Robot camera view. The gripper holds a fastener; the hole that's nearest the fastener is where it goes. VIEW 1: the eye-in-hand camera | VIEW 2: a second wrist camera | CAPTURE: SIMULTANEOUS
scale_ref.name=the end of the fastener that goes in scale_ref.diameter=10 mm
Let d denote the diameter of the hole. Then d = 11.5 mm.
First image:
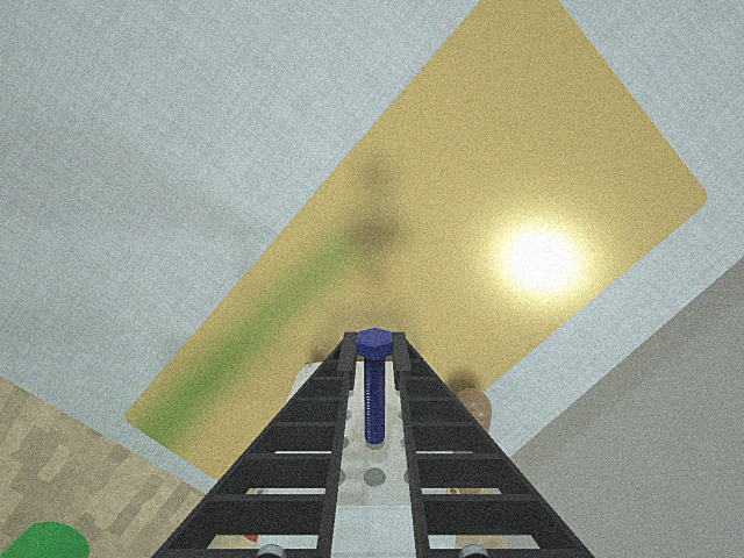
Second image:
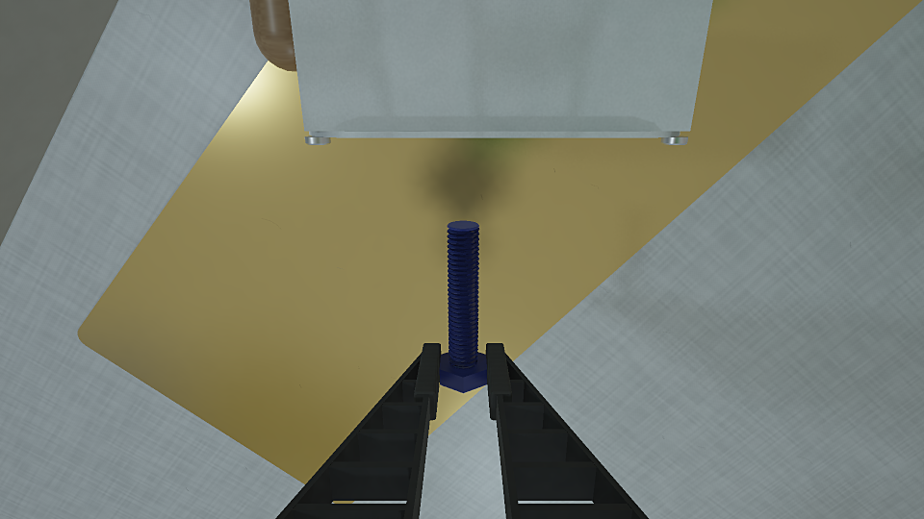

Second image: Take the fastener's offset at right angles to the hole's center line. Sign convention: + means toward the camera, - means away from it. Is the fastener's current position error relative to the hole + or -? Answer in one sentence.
The error is +.
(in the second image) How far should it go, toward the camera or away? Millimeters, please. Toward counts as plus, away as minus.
-2 mm
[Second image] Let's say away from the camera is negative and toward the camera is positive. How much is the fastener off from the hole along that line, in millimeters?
+2 mm
